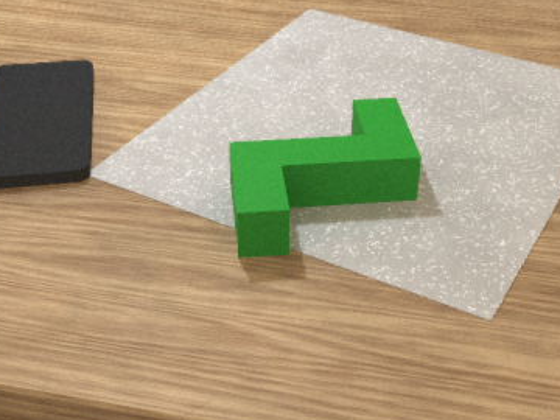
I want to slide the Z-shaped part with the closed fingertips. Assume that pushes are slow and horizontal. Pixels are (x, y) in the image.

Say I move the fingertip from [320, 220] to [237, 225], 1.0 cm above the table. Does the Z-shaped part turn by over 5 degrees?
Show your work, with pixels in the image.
In the image, it goes mostly left.
The center of mass is at [323, 171]. Projected to the push's height, it's at [323, 179].
The push's line passes below the center of mass.
Pushing left, below the center of mass, turns it clockwise.
Answer: Yes.
